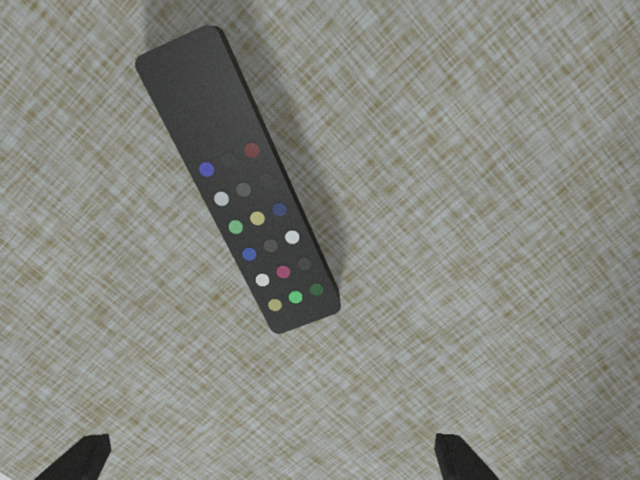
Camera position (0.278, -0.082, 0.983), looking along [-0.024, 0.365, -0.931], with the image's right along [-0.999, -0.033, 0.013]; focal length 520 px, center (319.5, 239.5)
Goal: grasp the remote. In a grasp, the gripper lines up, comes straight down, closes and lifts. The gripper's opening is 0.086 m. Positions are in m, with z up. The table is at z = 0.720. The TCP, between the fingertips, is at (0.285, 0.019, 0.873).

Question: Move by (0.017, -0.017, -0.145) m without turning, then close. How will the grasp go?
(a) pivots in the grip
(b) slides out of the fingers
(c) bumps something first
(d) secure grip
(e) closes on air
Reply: d

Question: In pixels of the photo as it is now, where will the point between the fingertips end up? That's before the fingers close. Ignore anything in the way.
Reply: (259, 210)
